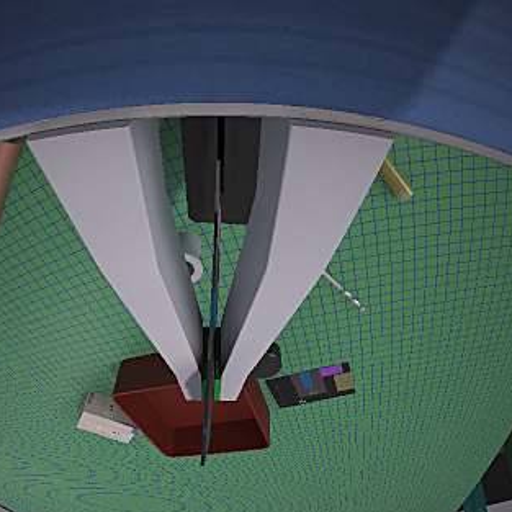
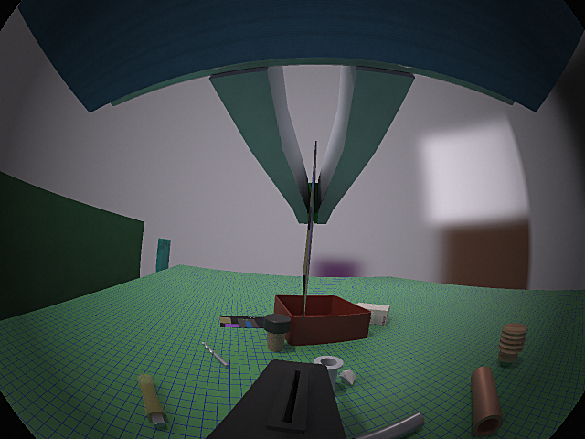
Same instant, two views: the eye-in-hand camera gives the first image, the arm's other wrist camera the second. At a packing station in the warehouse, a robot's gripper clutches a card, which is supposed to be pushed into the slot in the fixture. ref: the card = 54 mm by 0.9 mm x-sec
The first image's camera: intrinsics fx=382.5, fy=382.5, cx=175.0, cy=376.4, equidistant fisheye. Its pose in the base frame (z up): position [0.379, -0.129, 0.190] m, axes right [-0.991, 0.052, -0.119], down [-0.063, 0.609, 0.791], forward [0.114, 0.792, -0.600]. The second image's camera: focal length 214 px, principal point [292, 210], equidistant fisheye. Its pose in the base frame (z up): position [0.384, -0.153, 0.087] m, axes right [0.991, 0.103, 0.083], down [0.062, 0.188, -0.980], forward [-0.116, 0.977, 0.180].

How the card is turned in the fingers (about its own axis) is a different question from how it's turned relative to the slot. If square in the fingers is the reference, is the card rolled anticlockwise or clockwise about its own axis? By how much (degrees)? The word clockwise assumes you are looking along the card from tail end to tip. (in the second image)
anticlockwise, 1°

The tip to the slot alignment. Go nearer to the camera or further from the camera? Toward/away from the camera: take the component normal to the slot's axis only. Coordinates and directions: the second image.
nearer

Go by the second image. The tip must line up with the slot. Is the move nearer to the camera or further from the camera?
nearer

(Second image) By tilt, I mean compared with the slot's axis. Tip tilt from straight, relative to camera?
20° toward the camera.

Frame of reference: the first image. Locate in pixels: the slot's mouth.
[220, 144]

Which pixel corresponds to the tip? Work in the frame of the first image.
[219, 203]

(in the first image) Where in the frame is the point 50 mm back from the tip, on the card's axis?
[213, 340]

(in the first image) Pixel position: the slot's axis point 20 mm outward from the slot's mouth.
[219, 171]

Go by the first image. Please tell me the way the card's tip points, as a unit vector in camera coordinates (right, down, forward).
[0.07, -1.00, 0.06]

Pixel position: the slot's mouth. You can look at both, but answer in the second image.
[294, 388]

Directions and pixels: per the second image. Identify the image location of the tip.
[303, 304]

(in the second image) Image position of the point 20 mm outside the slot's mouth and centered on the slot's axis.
[299, 344]

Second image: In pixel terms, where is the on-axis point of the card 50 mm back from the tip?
[312, 216]

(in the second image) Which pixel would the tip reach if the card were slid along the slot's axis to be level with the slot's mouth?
[294, 386]

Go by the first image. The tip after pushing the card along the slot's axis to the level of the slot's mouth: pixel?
[221, 150]

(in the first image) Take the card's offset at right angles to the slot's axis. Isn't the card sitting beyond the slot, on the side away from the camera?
Yes

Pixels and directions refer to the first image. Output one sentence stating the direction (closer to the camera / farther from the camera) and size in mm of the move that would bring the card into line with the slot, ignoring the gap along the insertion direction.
Move it 2.6 mm closer to the camera.
